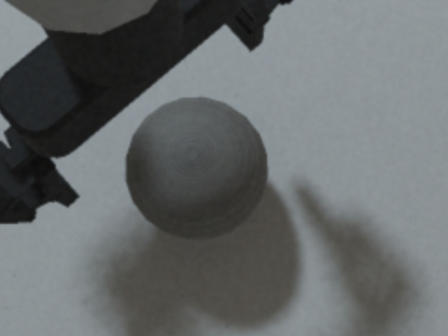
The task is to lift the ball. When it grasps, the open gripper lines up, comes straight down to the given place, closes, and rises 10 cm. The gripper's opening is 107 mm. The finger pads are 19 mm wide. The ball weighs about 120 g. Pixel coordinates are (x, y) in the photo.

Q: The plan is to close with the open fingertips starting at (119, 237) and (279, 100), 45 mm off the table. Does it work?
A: Yes.
